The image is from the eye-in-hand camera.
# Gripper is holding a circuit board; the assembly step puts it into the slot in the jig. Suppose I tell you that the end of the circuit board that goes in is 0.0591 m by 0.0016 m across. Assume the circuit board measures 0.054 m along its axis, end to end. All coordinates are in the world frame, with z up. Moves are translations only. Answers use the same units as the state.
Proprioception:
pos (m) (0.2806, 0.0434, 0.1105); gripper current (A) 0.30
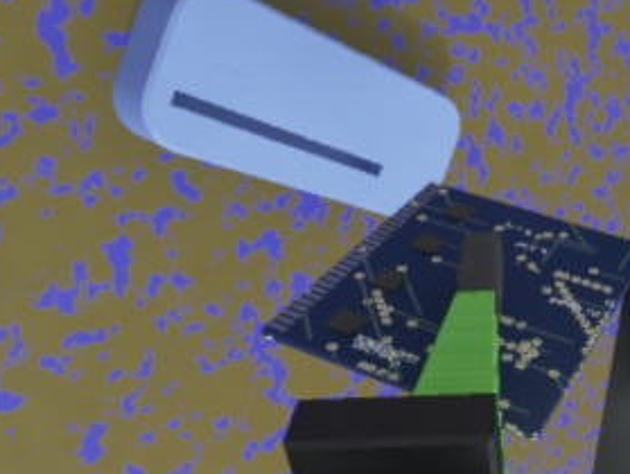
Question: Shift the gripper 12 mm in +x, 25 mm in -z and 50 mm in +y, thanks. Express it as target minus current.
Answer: (0.0120, 0.0500, -0.0250)

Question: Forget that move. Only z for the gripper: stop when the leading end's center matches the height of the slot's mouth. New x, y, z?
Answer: (0.2806, 0.0434, 0.0687)
